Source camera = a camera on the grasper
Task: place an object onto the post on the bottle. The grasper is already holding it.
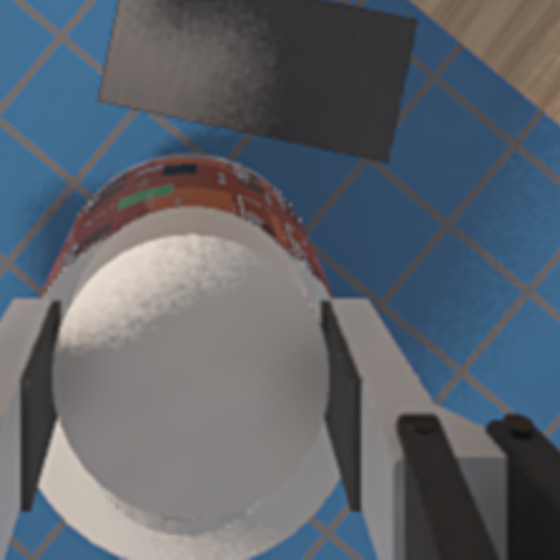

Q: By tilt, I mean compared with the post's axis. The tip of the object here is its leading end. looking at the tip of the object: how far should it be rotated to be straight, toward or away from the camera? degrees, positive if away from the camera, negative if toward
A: -2°
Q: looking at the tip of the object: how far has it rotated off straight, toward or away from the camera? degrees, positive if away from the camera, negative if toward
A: +2°
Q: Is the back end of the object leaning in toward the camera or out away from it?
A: toward
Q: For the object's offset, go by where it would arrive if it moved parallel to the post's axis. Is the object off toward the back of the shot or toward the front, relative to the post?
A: Toward the front
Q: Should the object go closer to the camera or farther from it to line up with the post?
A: Farther
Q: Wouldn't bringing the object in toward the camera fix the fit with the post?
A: No
